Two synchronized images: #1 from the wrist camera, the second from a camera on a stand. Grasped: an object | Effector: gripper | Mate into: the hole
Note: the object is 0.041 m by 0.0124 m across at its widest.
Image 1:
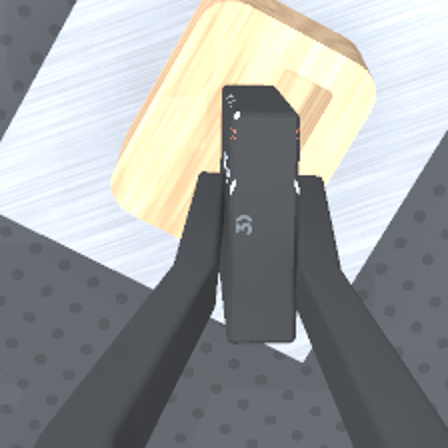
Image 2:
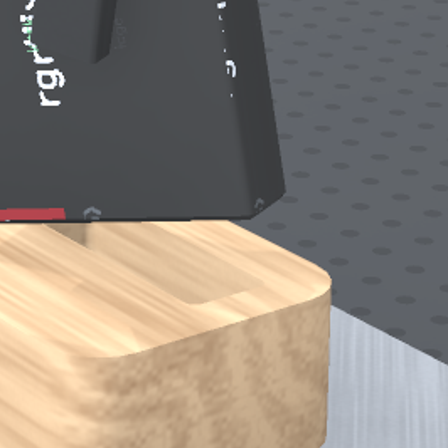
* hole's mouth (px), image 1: (266, 155)
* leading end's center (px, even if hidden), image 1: (247, 174)
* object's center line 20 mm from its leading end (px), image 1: (253, 195)
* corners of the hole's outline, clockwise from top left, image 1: (285, 67), (335, 93), (247, 240), (198, 216)
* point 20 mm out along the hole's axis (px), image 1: (269, 191)
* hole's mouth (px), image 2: (138, 245)
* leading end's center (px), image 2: (136, 211)
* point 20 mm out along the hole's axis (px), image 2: (140, 111)
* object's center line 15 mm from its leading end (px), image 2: (120, 106)
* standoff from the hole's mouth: 7 mm
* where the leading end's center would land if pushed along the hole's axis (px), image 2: (136, 259)
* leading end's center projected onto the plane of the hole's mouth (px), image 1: (247, 162)

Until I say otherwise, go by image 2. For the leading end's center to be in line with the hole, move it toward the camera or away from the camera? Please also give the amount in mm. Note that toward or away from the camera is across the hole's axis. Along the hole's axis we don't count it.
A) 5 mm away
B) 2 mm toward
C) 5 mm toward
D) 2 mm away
A

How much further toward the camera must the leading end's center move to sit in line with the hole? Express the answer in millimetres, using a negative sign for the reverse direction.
-5

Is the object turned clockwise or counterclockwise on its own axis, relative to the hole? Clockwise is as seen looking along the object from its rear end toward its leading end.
counterclockwise

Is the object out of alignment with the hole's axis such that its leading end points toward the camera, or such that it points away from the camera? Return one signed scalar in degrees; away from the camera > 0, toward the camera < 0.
-8

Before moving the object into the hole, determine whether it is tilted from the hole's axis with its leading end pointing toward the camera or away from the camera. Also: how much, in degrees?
8° toward

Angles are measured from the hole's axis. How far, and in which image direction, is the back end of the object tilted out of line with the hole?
9° to the left

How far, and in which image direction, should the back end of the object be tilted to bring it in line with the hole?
9° to the right

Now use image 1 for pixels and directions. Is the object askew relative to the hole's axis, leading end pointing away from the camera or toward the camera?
away

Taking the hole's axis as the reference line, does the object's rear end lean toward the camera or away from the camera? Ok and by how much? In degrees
11° toward

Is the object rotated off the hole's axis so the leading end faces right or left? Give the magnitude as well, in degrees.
4° left

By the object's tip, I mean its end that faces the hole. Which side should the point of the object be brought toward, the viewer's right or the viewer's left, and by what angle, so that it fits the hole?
The viewer's right, 4°
